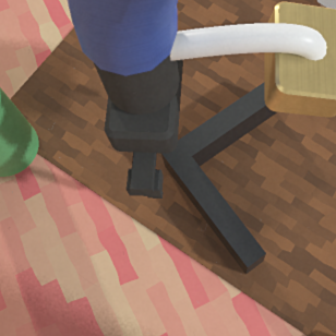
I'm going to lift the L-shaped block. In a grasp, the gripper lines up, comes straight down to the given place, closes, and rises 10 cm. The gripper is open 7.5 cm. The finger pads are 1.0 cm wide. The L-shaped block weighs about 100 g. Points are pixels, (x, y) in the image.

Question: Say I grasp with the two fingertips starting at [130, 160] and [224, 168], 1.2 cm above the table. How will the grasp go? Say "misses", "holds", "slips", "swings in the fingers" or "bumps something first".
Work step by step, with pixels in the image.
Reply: Way in: clear.
The fingers overlap it by 2.1 cm from their tips.
Width at the pads: 2.8 cm
Once gripped, the pads press on it about 20° from head-on.
Weight: about 100 g
Center of mass: [220, 169], 3.1 cm horizontally from the middle of where it's gripped
The pads can hold that.
Answer: holds
